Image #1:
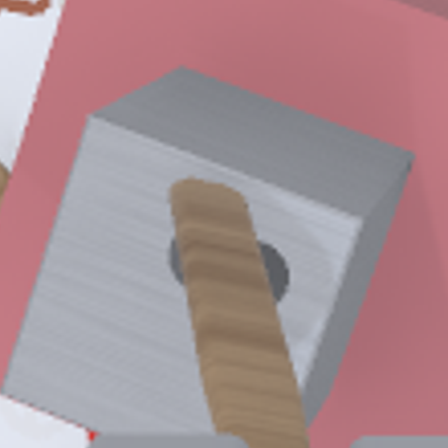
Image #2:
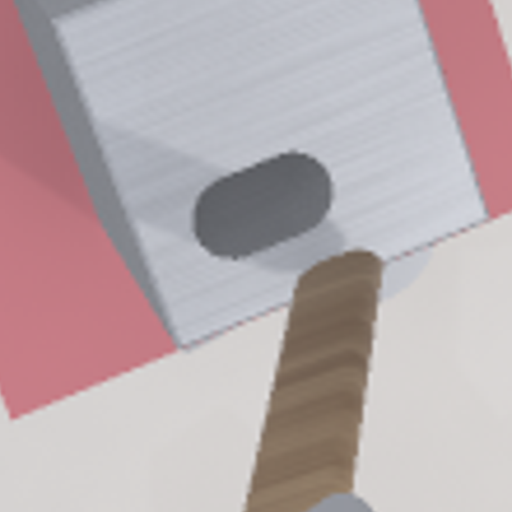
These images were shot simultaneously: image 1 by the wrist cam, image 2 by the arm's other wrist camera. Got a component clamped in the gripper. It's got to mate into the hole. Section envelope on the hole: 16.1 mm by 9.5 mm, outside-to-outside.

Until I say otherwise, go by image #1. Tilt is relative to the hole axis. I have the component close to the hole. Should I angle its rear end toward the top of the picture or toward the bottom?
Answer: Top
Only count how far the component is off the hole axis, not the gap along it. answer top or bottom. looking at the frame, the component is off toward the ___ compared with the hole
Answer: top
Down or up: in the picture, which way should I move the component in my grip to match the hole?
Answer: down
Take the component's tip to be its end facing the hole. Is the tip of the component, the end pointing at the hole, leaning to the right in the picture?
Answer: No
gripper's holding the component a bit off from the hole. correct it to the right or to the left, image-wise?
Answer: to the right
